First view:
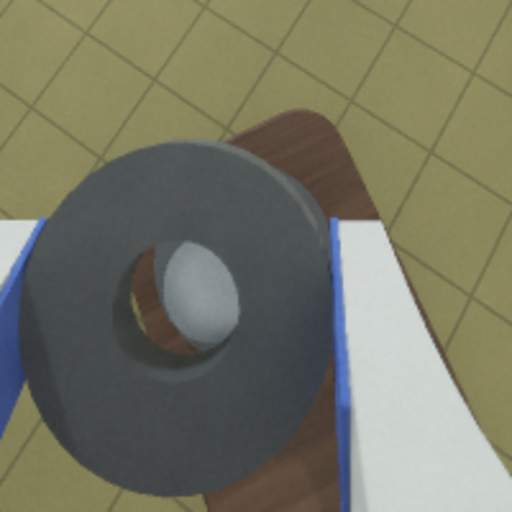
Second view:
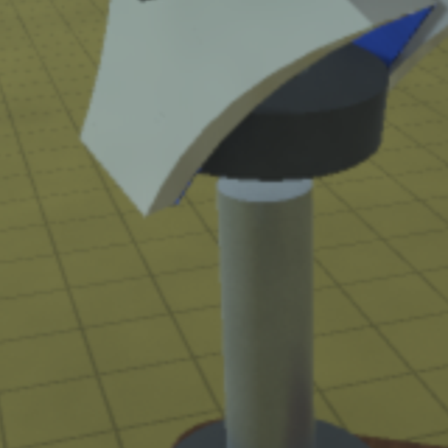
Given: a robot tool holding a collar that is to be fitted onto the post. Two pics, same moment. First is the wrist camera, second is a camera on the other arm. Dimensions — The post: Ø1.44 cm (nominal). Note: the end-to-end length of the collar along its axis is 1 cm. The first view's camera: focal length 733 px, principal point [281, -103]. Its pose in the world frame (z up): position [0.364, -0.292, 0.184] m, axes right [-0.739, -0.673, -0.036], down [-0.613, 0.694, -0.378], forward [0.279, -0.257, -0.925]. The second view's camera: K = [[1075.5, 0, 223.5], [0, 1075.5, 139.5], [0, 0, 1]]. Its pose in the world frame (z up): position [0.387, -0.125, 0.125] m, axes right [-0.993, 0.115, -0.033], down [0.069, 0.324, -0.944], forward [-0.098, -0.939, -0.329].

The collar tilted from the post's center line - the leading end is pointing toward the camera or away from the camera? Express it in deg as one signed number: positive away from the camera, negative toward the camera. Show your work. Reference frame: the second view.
If it were straight, the collar would be seen about 71° from end-on
It's seen about 67° from end-on
Its rear end leans 71 - 67 = 4° toward the camera, so its leading end points away from the camera
Answer: +4
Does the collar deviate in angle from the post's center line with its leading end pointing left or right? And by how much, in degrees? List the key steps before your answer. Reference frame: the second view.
Leading end at [251, 125]
10 mm back along its center line: [256, 60]
If it were straight, that would be at [249, 59]
The difference has a component of 6.4 px right
At about 7.01 px/mm, that's 6.4 / 7.01 = 0.9 mm
Its rear end leans asin(0.9 / 10) = 5° that way, so its leading end points left
Answer: Left, 5°
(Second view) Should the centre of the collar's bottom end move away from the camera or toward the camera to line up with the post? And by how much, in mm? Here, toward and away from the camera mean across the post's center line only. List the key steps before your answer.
Leading end at [251, 125], post at [264, 183]
Gap along the axis ≈ 9.7 mm
Pushed straight on, it lands at [253, 186]
Its miss has a component of 3.1 px toward the camera
Scale that way ≈ 2.47 px/mm
Offset = 3.1 / 2.47 = 1.3 mm
Answer: Away, 1.3 mm
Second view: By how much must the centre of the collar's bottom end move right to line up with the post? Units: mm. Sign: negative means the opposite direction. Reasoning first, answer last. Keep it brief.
Leading end at [251, 125], post at [264, 183]
Gap along the axis ≈ 9.7 mm
Pushed straight on, it lands at [253, 186]
Its miss has a component of 11.7 px left
Scale that way ≈ 6.68 px/mm
Offset = 11.7 / 6.68 = 1.8 mm
Answer: +1.8
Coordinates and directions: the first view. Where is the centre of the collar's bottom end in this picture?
[188, 289]
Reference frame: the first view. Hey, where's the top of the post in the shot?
[212, 285]
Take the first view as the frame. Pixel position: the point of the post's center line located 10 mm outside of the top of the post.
[203, 294]
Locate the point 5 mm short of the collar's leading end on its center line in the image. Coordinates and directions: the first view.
[182, 299]
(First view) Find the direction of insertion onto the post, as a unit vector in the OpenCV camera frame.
[0.04, 0.38, 0.93]
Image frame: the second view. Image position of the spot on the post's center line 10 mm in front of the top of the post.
[263, 120]
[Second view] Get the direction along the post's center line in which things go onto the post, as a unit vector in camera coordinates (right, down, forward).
[0.03, 0.94, 0.33]
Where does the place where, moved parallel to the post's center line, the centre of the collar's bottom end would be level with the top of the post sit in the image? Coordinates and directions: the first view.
[198, 281]
